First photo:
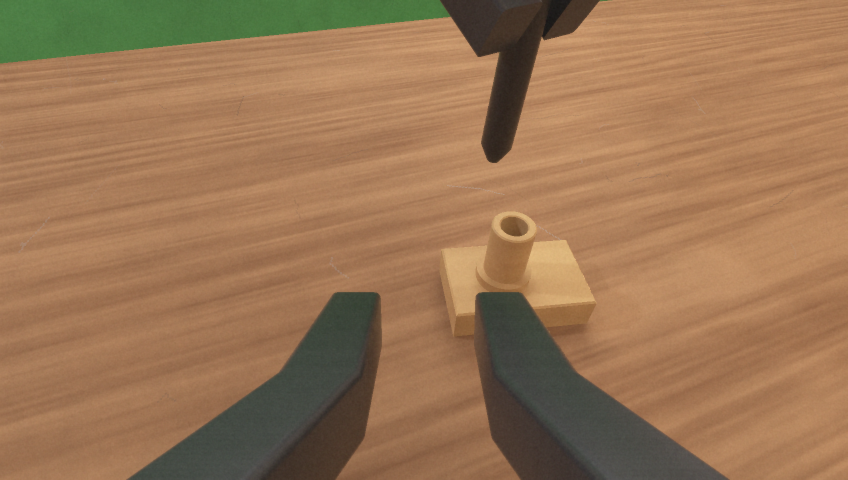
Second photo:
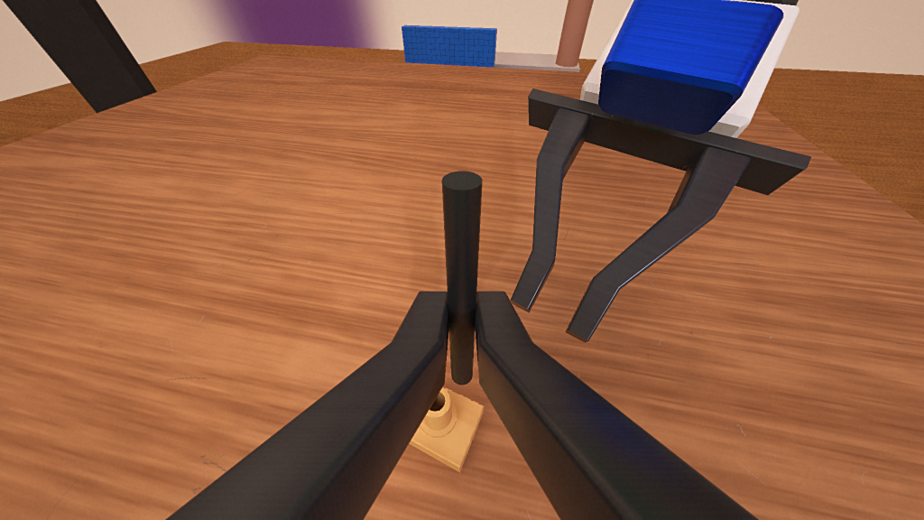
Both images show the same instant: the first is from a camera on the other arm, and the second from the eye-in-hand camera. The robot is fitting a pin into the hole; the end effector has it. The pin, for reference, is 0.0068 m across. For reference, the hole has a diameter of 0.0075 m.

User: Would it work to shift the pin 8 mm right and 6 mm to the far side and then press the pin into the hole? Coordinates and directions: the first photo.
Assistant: Not yet. Swing the pin's top 3° left and 2° to the far side, pivoting on its tip. Then make that move, and push it straight in.
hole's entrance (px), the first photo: (514,225)
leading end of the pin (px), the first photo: (493,158)
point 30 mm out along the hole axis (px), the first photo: (539,127)
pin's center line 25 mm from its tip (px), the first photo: (518,51)
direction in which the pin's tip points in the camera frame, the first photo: [-0.08, 0.65, 0.75]
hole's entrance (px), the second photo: (435,400)
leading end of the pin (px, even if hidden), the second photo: (461,380)
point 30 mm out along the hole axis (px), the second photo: (429,366)
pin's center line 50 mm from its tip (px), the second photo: (462,271)
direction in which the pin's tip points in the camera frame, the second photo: [0.00, 0.74, 0.67]
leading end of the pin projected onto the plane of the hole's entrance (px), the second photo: (461,406)
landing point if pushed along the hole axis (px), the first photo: (479,234)

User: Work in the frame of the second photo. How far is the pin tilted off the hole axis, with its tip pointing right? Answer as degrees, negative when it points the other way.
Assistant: 0
